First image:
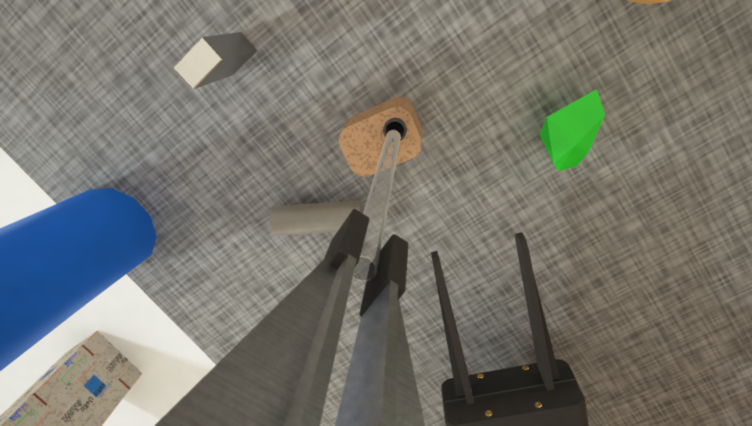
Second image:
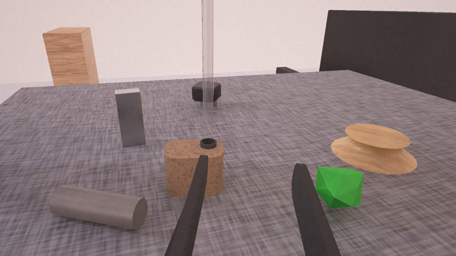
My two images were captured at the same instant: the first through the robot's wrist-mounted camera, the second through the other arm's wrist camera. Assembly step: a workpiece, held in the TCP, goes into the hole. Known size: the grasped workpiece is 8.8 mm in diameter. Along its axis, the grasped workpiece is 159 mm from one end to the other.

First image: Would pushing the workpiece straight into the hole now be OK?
Yes. It's lined up and straight, so slide it straight in.
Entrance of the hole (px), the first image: (394, 130)
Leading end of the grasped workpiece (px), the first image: (393, 137)
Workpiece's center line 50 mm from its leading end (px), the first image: (387, 161)
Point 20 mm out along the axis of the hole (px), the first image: (393, 138)
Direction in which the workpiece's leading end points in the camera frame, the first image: [0.09, -0.39, 0.92]
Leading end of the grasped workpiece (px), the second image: (208, 124)
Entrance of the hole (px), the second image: (208, 141)
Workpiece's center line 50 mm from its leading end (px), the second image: (207, 66)
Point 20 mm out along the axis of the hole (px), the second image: (208, 120)
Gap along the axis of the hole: 16.5 mm
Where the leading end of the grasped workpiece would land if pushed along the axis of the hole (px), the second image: (208, 141)
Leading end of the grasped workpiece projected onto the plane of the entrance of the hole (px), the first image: (394, 130)
